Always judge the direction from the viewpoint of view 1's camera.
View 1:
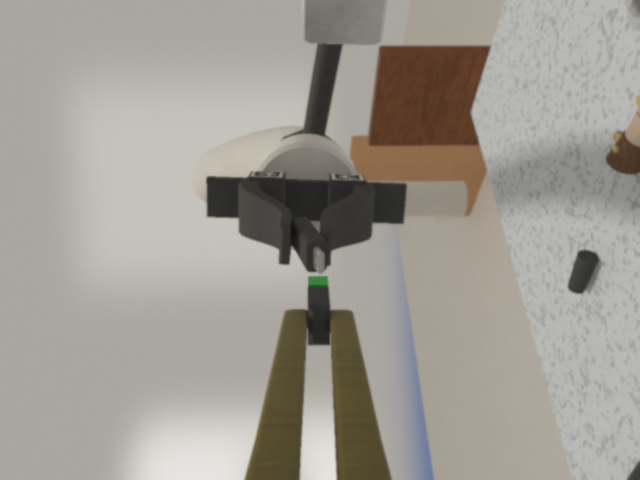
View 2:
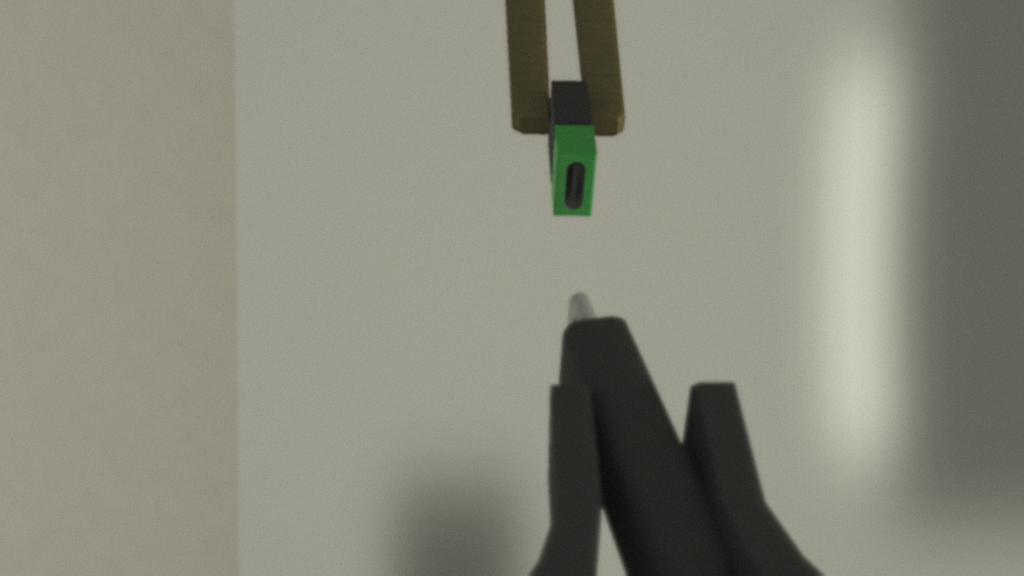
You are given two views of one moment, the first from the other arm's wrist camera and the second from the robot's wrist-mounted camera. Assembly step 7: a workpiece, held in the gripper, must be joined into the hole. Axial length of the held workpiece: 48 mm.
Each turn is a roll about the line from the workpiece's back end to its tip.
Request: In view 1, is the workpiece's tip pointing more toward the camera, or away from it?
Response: Toward
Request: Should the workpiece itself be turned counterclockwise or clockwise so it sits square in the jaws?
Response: Clockwise
